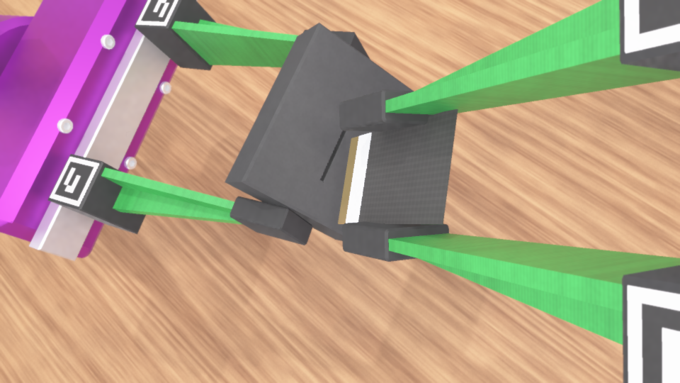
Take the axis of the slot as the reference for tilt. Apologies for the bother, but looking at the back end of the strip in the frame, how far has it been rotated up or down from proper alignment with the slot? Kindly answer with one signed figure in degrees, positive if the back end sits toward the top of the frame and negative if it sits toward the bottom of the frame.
+4°
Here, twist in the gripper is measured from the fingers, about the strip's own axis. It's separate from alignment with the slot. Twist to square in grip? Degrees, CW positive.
-14°
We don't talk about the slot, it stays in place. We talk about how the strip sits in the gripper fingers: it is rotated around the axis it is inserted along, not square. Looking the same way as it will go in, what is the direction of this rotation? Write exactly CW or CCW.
CW
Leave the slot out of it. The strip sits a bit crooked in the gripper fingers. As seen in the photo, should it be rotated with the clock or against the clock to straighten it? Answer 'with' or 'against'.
against
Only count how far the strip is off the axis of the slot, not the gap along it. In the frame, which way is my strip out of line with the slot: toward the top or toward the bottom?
bottom
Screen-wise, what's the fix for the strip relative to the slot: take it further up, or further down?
Take it further up on the screen.
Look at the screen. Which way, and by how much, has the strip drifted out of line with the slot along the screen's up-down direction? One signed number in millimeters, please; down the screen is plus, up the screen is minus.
+9.7 mm
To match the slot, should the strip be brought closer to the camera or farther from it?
Farther
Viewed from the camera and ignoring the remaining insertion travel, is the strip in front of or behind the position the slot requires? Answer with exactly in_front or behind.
in_front
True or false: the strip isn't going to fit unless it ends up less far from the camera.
False
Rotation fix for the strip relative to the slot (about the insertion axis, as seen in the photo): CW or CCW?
CW
